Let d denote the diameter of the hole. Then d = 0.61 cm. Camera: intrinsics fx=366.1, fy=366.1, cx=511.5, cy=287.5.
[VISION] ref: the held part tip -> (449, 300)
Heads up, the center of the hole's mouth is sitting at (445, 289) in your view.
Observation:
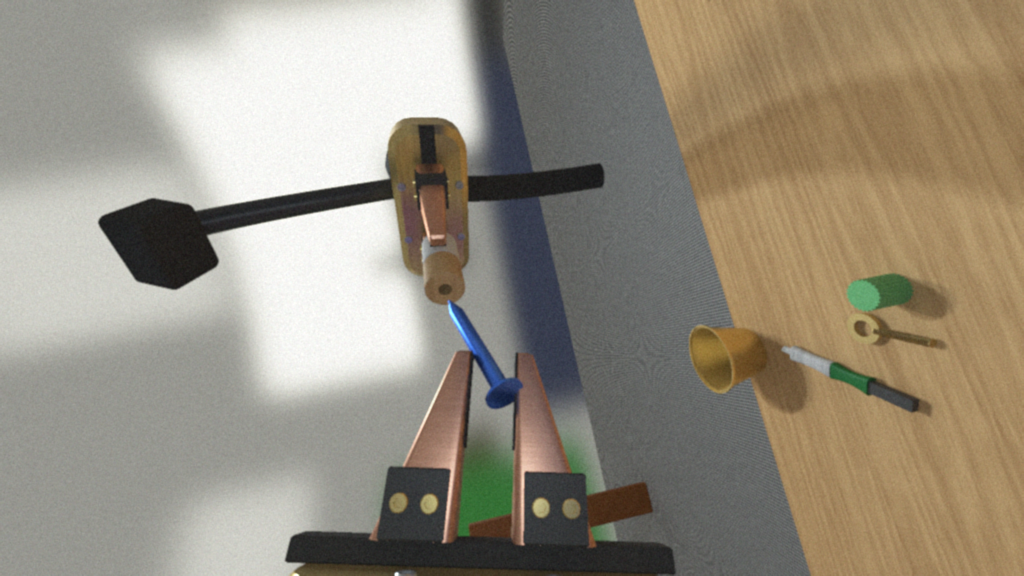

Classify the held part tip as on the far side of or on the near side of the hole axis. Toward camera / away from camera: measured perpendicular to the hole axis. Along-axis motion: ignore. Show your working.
Tip at (449, 300), hole at (445, 289)
Gap along the axis ≈ 13.7 mm
Pushed straight in, it lands at (446, 281)
Its miss has a component of 7.6 px to the near side
Scale that way ≈ 1.86 px/mm
Offset = 7.6 / 1.86 = 4.1 mm
=> Near side
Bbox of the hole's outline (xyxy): [438, 283, 452, 295]
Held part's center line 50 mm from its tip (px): (504, 392)
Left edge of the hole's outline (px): (438, 290)
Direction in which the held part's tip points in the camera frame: [-0.46, -0.54, 0.71]
